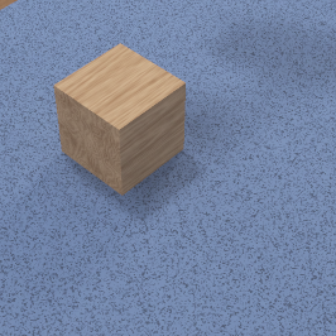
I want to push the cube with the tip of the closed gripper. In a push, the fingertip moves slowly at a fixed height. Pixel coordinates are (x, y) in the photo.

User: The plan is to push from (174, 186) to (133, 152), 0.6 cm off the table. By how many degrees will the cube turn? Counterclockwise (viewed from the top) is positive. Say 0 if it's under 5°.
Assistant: 0
